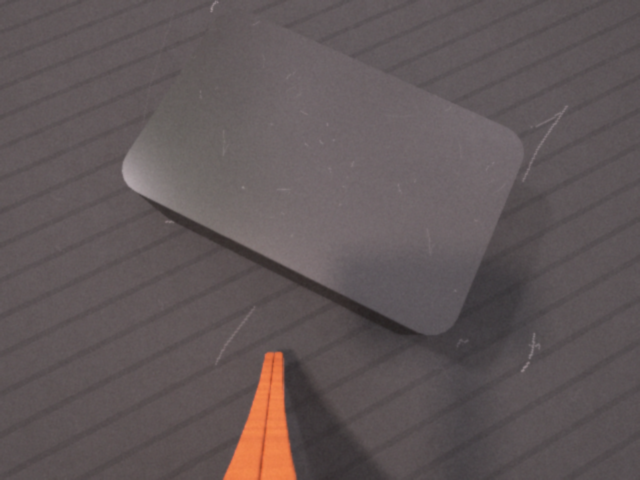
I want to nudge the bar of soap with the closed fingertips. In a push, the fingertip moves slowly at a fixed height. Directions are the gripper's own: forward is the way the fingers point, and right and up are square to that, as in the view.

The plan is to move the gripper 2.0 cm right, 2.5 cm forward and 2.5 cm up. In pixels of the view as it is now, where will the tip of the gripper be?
(341, 234)

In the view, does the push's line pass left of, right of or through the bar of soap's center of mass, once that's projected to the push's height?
Right of it

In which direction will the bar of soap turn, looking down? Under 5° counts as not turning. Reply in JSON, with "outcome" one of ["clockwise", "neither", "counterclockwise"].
{"outcome": "counterclockwise"}
